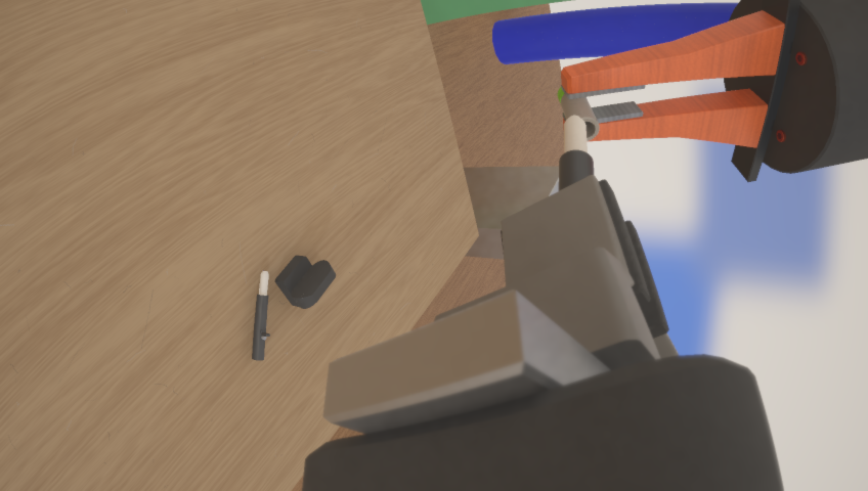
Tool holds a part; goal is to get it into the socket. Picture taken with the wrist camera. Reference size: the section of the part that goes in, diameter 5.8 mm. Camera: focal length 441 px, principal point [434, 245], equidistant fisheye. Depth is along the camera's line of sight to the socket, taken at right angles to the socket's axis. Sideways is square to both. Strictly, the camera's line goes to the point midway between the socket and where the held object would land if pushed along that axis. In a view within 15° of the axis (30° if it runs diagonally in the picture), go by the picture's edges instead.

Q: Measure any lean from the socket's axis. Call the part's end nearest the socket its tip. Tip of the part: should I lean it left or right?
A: Left.
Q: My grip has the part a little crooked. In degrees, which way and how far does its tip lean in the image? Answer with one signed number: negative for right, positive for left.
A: -12°
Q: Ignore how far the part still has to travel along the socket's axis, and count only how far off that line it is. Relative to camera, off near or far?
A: Near
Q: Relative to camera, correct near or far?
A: Far
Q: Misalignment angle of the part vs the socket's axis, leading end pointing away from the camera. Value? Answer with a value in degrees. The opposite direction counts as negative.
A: -2
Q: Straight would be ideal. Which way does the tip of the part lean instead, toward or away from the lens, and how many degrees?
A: Toward the lens, 2°
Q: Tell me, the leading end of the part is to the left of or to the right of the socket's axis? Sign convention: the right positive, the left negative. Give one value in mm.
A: -1.9
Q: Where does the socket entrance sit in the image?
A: [585, 130]
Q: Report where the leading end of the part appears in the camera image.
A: [574, 120]
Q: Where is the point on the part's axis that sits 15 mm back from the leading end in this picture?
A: [576, 158]
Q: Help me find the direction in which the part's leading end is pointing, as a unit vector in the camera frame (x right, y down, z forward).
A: [0.20, -0.81, 0.55]
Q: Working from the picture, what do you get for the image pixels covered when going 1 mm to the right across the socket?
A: 3.2
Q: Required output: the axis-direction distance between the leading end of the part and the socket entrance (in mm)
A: 12.5
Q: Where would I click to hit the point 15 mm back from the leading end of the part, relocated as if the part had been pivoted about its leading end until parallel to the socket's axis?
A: [587, 153]
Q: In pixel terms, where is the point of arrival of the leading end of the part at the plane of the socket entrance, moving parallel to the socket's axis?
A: [565, 97]
